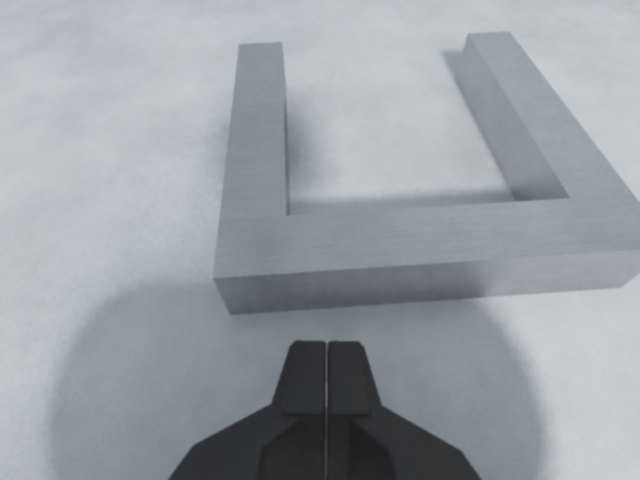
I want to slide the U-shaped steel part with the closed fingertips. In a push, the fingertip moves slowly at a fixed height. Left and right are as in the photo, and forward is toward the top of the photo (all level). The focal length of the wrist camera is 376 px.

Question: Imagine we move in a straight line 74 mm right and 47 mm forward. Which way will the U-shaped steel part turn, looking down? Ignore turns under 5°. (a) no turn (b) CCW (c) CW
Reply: b
